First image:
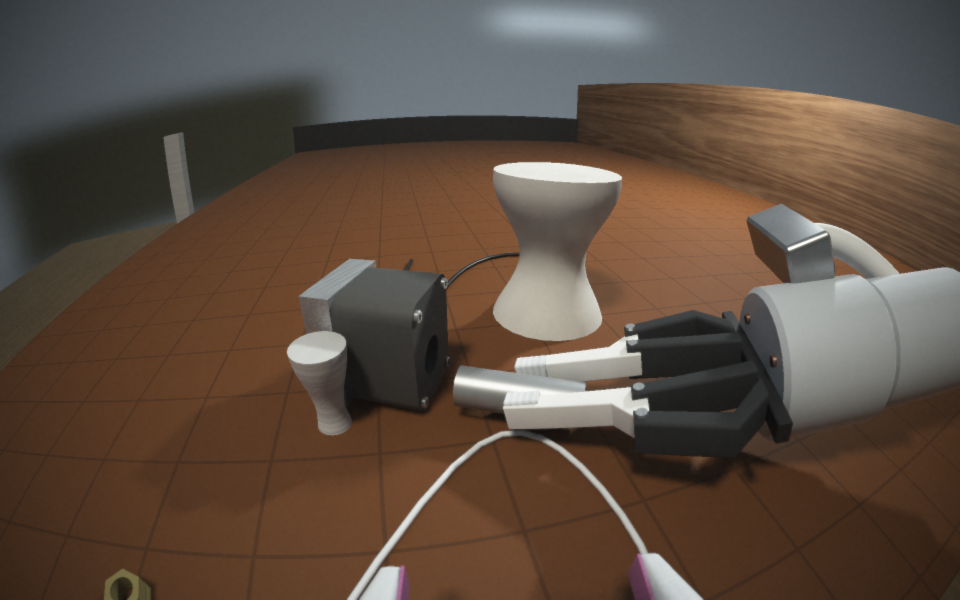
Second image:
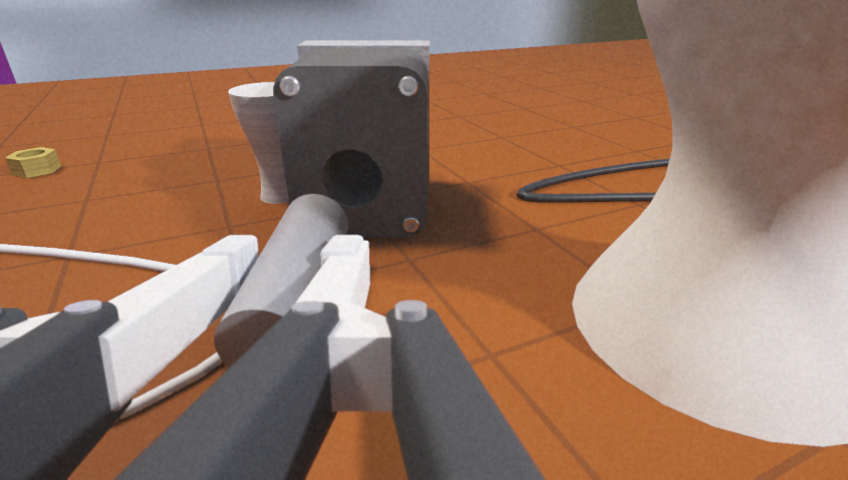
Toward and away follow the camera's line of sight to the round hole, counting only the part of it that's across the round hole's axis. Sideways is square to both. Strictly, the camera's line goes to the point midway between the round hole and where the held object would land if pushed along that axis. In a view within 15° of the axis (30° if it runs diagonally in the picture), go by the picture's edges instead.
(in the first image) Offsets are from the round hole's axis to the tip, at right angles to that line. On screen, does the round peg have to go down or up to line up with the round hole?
Up
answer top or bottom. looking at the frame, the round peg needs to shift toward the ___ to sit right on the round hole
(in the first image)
top
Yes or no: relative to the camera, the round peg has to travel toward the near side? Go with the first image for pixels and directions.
No
